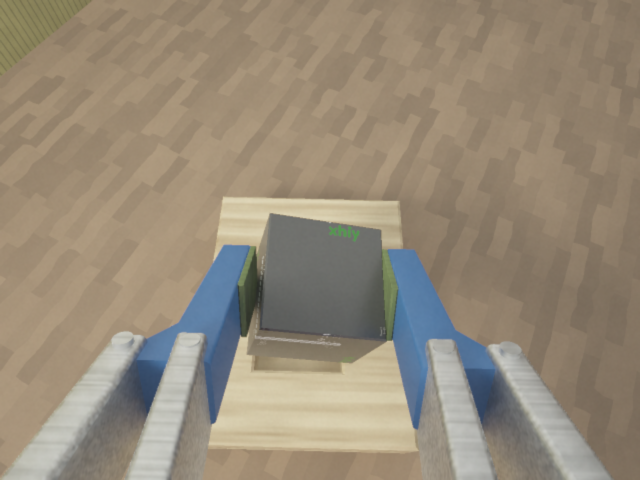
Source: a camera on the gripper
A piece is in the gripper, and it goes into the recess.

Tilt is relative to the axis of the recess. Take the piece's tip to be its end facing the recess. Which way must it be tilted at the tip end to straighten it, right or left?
right

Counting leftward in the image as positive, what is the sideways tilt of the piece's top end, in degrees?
-14°

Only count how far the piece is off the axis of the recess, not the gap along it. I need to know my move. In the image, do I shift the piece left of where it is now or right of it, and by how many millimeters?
Left of it, 1.7 mm

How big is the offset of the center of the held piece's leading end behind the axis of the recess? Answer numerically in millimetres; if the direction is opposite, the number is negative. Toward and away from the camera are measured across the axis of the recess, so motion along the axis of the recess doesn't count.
-5.2

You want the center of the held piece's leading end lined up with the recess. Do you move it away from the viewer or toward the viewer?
Away

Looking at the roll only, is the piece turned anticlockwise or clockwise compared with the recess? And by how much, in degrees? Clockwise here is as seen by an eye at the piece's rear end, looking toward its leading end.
0°
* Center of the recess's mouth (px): (299, 327)
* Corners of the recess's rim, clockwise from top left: (261, 286), (342, 288), (342, 372), (253, 369)
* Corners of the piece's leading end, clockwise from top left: (257, 256), (349, 268), (350, 362), (247, 353)
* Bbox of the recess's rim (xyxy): [253, 286, 342, 372]
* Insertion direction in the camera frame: [-0.01, 0.48, 0.88]
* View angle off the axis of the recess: 16°
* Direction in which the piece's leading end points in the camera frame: [-0.25, 0.45, 0.86]
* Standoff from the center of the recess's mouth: 43.2 mm
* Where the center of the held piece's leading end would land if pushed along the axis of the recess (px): (304, 337)
